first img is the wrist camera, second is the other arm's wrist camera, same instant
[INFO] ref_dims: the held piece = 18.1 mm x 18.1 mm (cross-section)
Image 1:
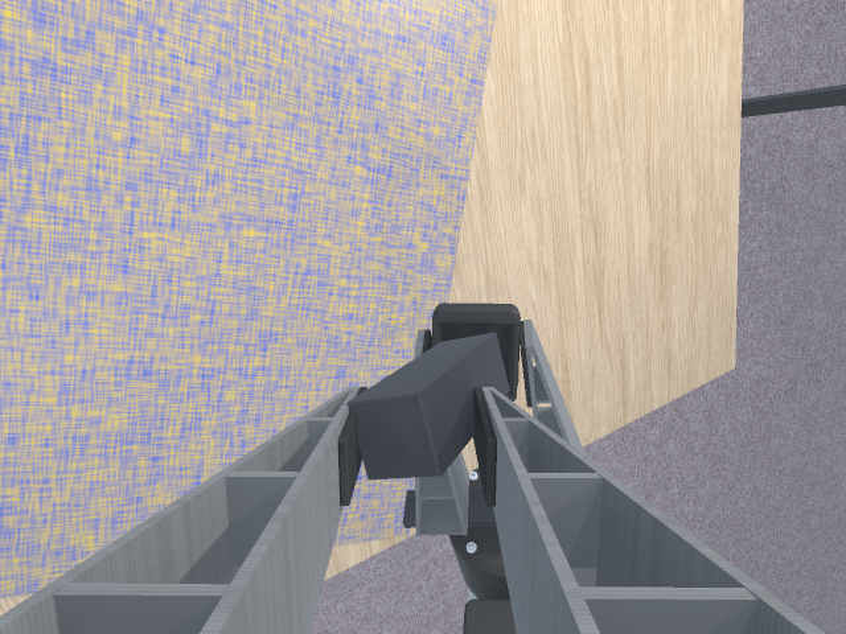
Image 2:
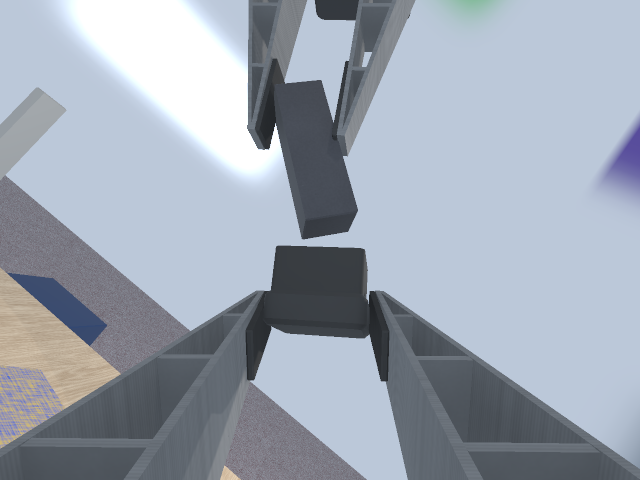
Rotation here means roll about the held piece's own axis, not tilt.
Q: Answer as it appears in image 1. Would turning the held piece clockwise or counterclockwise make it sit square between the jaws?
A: clockwise
